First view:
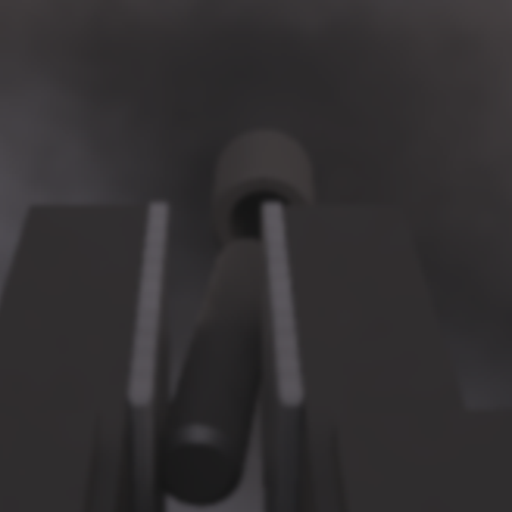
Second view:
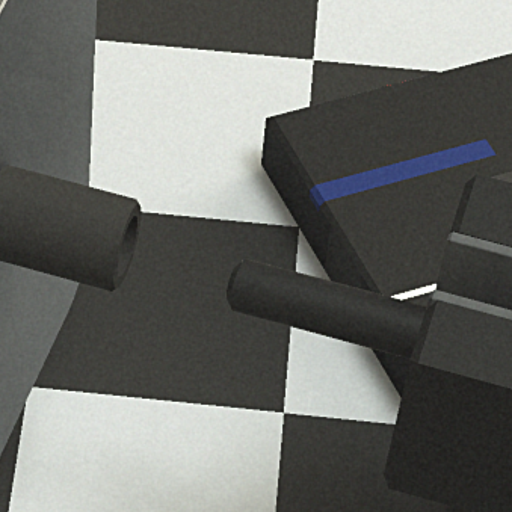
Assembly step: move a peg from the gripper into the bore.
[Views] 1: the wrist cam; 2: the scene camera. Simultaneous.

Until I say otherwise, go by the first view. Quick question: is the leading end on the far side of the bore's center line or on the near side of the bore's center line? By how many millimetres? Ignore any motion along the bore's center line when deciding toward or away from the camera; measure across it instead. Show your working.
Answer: The first view: leading end at (248, 266), bore at (263, 222)
The second view: leading end at (233, 283), bore at (127, 246)
Let g be the gap along the axis, d the offset away from the first view's camera, and s the offset to the right in the first view
s ≈ -1.1 mm
In the first view it looks 3.6 mm out along the axis: 0.34 g + 0.94 d + 0.01 s = 3.6
In the second view it looks 10.5 mm out along the axis: 0.98 g + 0.14 d + 0.13 s = 10.5
Solving: g = 10.9 mm, d = -0.1 mm
So: 0.1 mm to the near side
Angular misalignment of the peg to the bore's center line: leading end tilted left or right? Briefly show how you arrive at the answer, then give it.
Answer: Leading end at (248, 266)
30 mm back along its center line: (212, 410)
If it were straight, that would be at (242, 442)
The difference has a component of 30.2 px left
At about 16.5 px/mm, that's 30.2 / 16.5 = 1.8 mm
Its back end leans asin(1.8 / 30) = 3° that way, so its leading end points right
So: Right
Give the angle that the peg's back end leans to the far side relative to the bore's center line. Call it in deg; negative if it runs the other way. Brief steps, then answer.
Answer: If it were straight, the peg would be seen about 21° from end-on
It's seen about 18° from end-on
Its back end leans 21 - 18 = 3° to the near side, so its leading end points to the far side
So: -3
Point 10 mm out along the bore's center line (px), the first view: (262, 264)
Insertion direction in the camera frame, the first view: [0.03, -0.14, 0.99]
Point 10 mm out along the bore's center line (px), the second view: (227, 273)
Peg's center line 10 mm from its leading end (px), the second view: (334, 310)
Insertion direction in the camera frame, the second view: [-0.94, -0.26, 0.23]
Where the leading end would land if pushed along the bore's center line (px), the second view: (123, 253)
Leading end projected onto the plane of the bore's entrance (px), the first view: (250, 221)
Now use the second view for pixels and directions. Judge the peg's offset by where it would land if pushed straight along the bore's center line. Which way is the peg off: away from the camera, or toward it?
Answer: toward
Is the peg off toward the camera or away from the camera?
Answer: toward the camera
